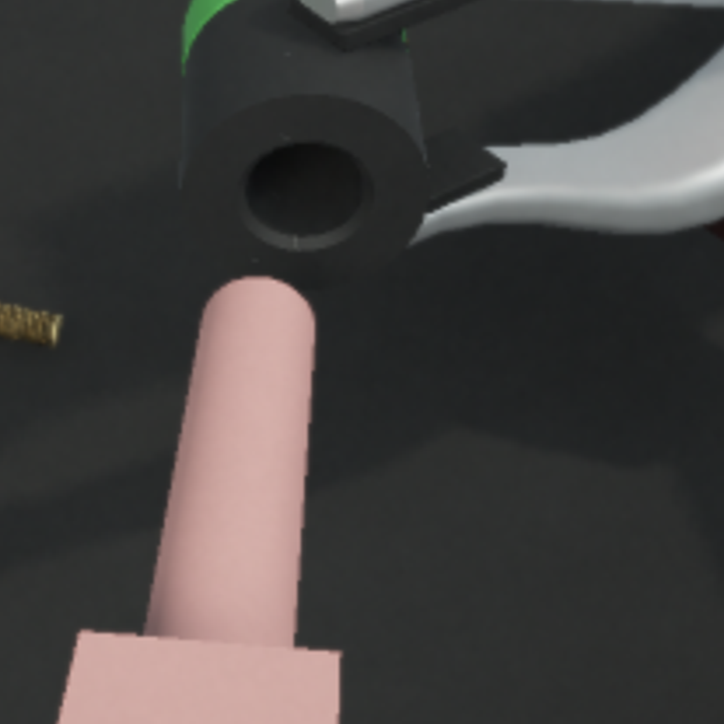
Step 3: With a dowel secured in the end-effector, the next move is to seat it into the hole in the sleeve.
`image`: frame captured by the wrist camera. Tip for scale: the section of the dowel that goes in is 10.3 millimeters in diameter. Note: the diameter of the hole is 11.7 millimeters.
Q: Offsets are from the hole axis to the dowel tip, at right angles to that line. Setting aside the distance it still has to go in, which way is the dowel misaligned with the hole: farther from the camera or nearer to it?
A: Farther
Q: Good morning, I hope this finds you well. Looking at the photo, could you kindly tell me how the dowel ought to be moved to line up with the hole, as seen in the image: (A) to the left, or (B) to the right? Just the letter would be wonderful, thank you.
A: B
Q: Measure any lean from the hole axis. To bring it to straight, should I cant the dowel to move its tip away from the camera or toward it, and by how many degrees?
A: Tip toward the camera, 13°
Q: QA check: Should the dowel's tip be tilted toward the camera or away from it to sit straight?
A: The tip should be tilted 13° toward the camera.
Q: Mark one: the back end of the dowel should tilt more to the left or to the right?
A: right
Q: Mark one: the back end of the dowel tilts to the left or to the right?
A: left
